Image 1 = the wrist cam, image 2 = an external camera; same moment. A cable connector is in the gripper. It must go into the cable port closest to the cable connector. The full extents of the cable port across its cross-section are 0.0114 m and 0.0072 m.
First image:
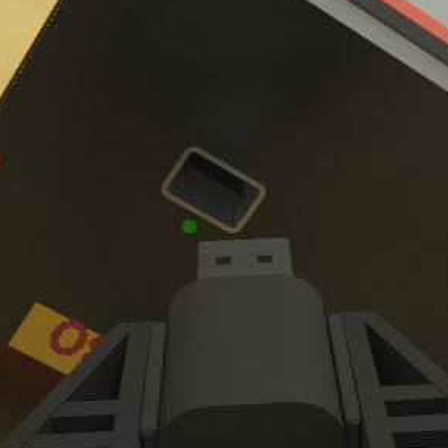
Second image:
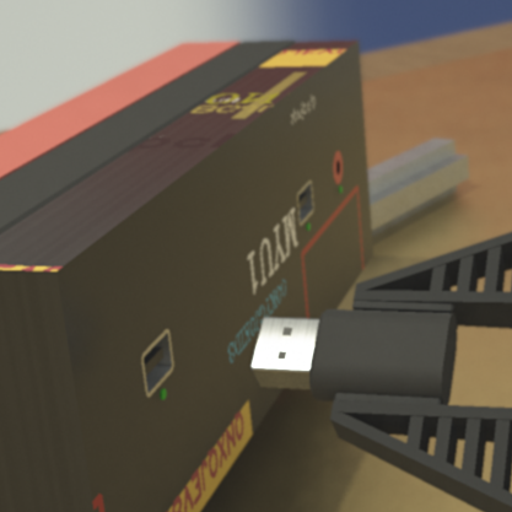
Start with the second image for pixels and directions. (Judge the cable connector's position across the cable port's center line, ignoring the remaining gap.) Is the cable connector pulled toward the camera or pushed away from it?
pushed

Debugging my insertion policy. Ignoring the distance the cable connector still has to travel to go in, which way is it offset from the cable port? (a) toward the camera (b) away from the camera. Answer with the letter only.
b

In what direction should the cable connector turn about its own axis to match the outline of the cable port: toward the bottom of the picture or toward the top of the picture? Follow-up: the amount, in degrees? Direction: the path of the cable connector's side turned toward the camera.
up, 35.1°

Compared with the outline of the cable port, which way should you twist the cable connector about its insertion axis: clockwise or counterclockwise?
Twist it clockwise.

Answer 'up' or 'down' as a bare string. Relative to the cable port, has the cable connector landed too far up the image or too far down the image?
up

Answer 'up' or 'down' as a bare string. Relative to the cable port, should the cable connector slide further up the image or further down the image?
down

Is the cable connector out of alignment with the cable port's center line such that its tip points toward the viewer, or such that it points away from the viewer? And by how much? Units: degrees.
0.0°
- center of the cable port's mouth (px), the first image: (213, 190)
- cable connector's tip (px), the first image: (244, 263)
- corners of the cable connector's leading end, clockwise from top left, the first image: (197, 240), (288, 236), (289, 285), (200, 289)
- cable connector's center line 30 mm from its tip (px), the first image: (250, 418)
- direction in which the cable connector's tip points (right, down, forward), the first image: [-0.05, -0.39, 0.92]
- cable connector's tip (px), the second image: (261, 351)
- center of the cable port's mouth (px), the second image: (157, 362)
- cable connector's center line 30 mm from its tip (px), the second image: (425, 359)
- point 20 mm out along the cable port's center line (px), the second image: (262, 367)
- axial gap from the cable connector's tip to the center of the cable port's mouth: 19 mm
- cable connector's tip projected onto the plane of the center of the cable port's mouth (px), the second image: (165, 347)
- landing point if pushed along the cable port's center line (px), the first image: (241, 196)

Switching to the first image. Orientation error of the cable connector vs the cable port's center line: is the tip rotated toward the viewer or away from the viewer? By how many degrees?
0.0°
